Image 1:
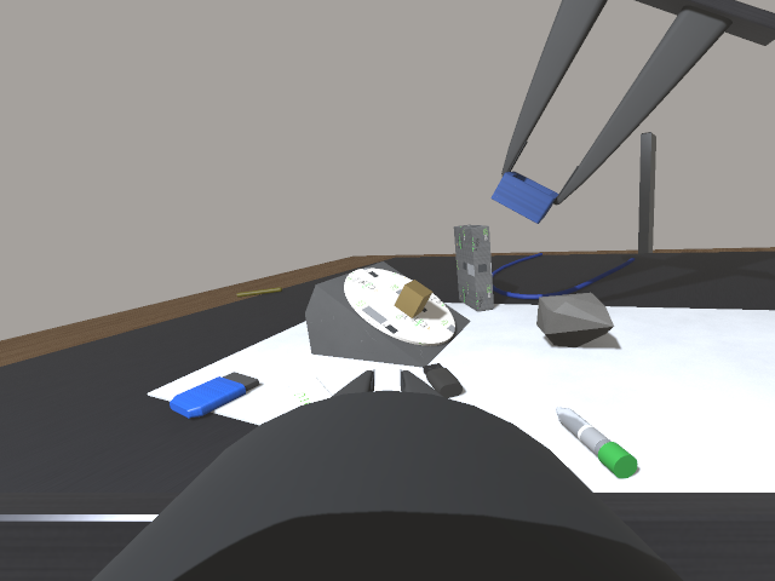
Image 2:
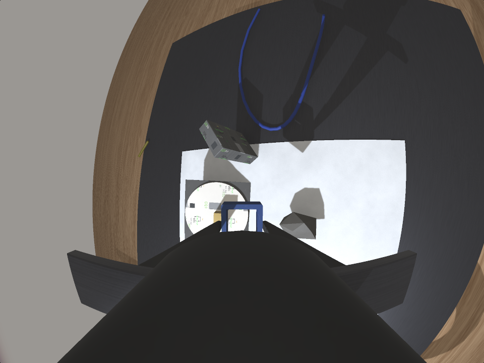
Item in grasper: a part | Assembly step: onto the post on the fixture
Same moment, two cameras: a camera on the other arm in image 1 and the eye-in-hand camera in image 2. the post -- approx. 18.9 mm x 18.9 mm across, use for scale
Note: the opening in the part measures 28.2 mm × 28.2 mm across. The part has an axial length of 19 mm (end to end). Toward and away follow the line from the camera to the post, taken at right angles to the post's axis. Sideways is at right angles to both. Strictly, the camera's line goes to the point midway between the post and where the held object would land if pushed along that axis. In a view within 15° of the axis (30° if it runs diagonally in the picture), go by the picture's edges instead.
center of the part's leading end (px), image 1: [518, 208]
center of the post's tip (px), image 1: [419, 288]
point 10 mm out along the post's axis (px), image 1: [424, 278]
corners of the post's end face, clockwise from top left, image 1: [404, 284], [414, 279], [432, 291], [423, 297]
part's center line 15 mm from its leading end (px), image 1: [529, 189]
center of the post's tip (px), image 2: [219, 219]
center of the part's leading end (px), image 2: [242, 219]
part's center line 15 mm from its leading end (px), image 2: [242, 223]
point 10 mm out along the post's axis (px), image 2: [218, 221]
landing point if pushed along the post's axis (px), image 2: [242, 207]
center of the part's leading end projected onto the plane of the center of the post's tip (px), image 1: [459, 303]
